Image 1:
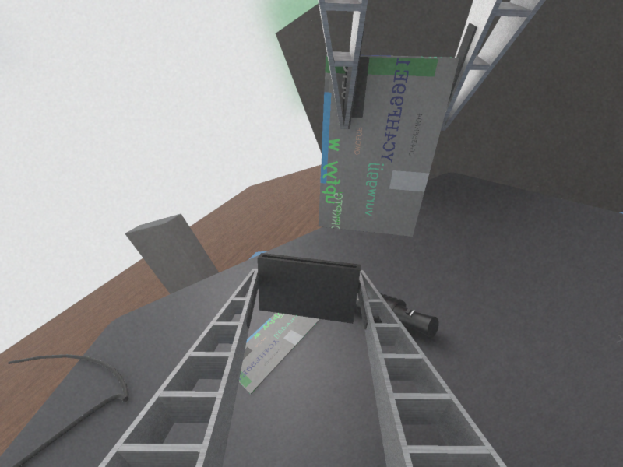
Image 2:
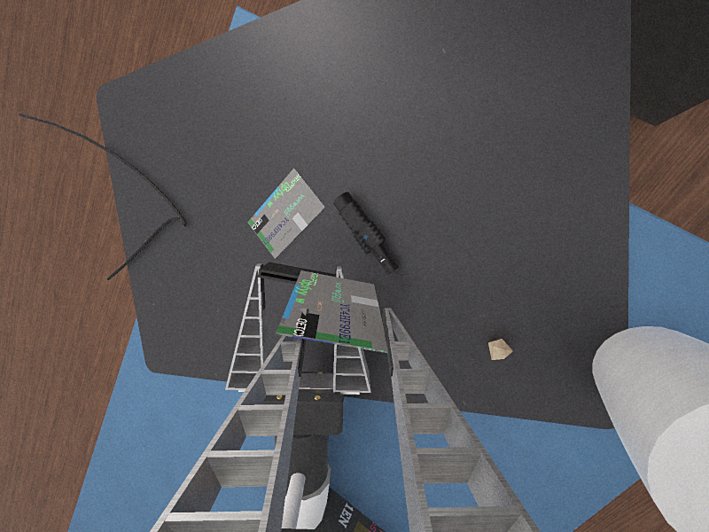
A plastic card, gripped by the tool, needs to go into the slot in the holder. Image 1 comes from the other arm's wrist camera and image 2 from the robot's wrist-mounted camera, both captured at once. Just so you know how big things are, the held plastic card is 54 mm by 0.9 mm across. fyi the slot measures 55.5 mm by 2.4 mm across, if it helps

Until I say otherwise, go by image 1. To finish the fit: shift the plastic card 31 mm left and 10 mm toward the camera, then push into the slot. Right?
Not yet. Tilt the plastic card's back end 10 degrees away from the camera, pivoting on its tip. Then make that move, and guide it straight in.
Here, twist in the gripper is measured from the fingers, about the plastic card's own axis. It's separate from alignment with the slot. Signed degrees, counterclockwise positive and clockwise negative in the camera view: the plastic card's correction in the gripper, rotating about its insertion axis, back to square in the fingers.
11°
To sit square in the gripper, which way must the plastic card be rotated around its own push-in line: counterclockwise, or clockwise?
It must be rotated counterclockwise, by 11 degrees.
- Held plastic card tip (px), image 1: (364, 231)
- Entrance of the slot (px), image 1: (308, 261)
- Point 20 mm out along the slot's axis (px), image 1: (310, 229)
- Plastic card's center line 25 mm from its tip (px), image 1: (370, 191)
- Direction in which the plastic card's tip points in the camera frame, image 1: [-0.02, 0.84, 0.54]
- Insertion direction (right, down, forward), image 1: [-0.05, 0.92, 0.39]
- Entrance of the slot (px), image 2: (296, 280)
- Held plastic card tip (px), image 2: (337, 277)
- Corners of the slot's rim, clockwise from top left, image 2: (261, 272), (332, 285), (331, 288), (260, 275)
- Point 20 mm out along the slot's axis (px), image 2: (293, 285)
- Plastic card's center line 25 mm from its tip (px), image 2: (336, 291)
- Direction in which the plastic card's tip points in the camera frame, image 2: [-0.03, -0.32, 0.95]
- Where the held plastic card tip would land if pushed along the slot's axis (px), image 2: (337, 273)
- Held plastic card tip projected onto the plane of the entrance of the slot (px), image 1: (360, 258)
